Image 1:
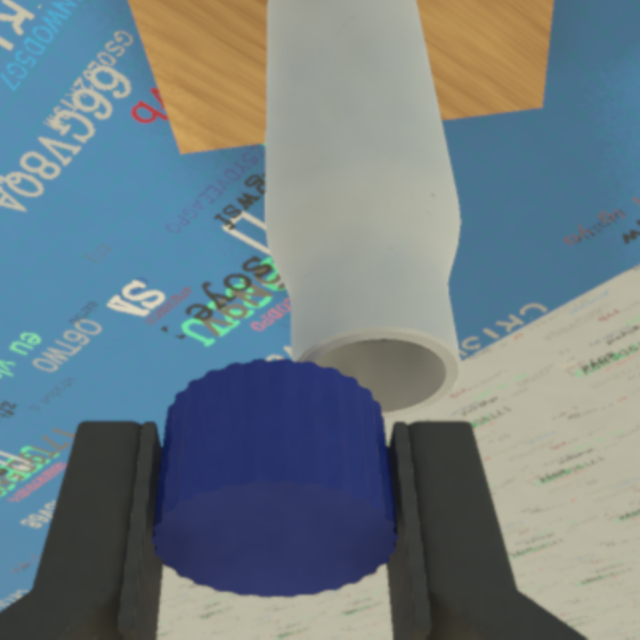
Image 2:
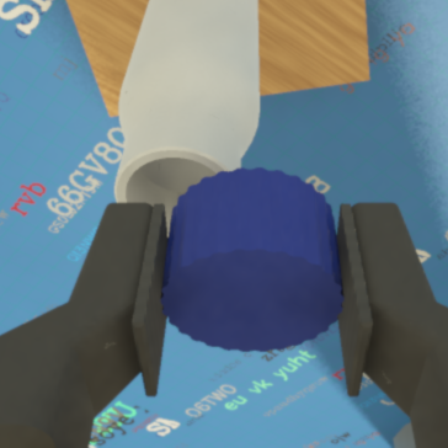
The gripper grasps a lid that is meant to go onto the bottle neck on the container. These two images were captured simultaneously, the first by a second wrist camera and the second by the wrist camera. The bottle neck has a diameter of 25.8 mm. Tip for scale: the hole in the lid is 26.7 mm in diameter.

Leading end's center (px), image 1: (274, 427)
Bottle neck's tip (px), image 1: (376, 378)
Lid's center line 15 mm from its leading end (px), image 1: (274, 523)
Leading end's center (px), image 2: (252, 225)
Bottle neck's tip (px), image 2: (177, 197)
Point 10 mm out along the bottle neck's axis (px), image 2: (172, 232)
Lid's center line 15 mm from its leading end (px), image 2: (252, 290)
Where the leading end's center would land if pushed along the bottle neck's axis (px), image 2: (252, 197)
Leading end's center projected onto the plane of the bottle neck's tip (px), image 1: (274, 379)
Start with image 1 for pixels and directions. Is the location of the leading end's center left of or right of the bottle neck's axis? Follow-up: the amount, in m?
Left, 0.0155 m
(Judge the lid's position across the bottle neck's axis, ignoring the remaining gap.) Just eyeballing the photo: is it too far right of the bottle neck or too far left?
It's too far left.
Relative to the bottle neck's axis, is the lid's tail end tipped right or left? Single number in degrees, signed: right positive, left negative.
1
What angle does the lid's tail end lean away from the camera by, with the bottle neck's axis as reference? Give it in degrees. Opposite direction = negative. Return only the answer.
-5
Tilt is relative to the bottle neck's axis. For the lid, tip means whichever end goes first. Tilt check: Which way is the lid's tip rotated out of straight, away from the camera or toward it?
The tip is rotated 5° away from the camera.
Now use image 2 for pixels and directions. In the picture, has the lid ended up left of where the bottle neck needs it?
No
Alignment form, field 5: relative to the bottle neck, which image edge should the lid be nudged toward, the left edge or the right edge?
Left edge
